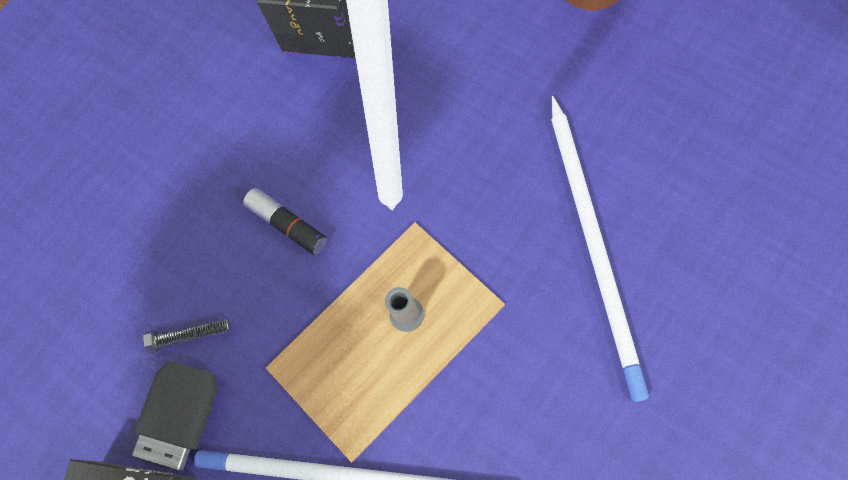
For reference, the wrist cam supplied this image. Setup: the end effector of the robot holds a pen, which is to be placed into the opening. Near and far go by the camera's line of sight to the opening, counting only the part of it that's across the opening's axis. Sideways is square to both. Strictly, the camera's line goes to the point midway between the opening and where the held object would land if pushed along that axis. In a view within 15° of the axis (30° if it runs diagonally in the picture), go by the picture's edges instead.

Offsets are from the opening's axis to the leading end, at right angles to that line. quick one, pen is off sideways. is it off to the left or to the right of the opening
to the right

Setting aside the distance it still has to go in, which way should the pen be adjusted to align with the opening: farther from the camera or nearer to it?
Nearer

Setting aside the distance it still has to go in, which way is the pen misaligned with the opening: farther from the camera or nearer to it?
Farther

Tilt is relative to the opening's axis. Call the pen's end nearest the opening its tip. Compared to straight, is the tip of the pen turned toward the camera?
No

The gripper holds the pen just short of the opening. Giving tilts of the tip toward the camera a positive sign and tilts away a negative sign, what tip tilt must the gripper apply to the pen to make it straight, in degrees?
+4°

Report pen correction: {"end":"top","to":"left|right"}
{"end":"top","to":"left"}
